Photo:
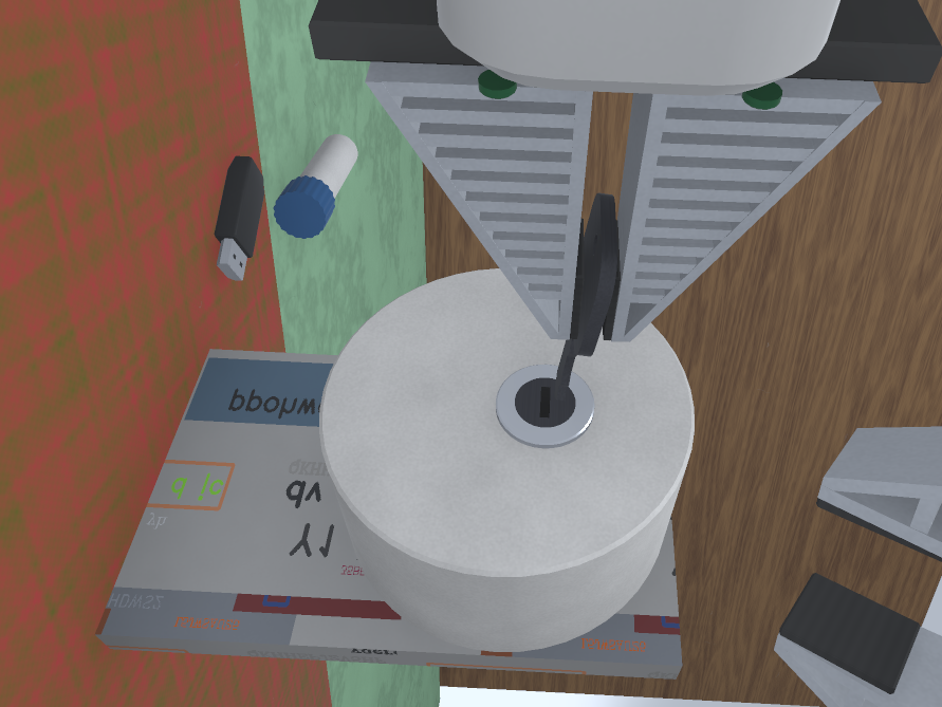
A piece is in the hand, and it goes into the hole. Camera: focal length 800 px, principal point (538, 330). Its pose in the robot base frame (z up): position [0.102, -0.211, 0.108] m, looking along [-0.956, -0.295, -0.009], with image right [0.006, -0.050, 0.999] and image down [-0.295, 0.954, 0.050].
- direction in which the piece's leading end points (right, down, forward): [-0.16, 0.65, 0.75]
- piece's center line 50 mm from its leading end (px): (604, 237)
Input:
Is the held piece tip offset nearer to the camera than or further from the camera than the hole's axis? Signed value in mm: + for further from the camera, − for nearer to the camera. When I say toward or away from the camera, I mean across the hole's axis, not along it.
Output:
+0.5
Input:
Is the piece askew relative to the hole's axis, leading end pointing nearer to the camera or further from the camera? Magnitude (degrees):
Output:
nearer, 0.7 deg
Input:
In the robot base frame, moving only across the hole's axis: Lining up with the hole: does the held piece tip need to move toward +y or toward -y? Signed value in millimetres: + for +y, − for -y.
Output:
+0.4
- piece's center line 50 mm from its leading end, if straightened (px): (570, 235)
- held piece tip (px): (558, 393)
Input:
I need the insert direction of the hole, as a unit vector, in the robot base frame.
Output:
[-0.92, 0.40, 0.00]
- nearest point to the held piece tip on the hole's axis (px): (545, 394)
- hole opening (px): (545, 402)
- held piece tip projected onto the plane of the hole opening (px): (558, 401)
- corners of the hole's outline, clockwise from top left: (541, 386), (550, 387), (549, 417), (539, 417)
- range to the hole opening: 19.1 cm
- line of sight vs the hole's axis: 35.7 deg
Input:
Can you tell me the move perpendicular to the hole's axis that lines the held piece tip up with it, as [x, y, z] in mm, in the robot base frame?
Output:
[0.2, 0.4, -3.1]
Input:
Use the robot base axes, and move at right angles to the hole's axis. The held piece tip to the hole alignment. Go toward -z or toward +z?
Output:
-z
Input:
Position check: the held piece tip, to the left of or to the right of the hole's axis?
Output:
right
